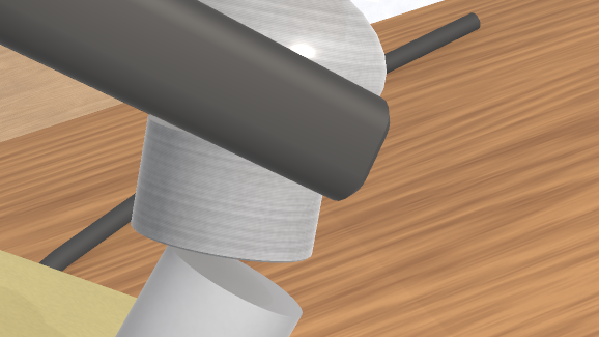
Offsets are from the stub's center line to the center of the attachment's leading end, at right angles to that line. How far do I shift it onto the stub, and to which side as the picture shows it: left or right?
5 mm to the right
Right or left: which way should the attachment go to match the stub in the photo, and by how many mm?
Right, 5 mm
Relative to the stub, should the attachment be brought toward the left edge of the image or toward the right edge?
It should be brought toward the right edge.
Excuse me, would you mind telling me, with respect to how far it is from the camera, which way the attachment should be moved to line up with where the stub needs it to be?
Farther from the camera
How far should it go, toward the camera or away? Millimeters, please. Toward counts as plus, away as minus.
-3 mm
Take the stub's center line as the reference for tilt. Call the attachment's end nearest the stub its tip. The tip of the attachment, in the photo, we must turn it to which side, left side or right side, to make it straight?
left
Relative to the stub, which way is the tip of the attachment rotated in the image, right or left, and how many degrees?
Right, 20 degrees
